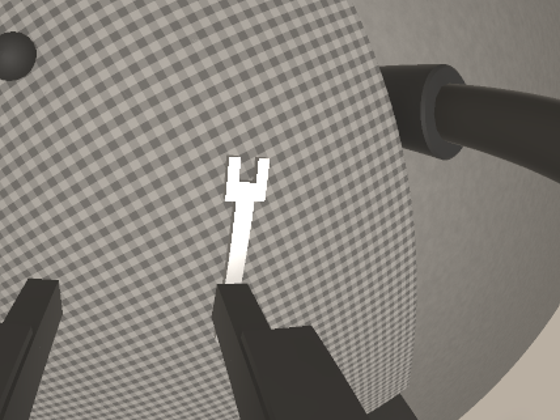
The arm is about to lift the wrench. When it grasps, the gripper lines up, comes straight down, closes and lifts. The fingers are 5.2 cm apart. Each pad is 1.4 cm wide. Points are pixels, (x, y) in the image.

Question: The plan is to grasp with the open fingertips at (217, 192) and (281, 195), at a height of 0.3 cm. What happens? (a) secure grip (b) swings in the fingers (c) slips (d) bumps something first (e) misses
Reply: a
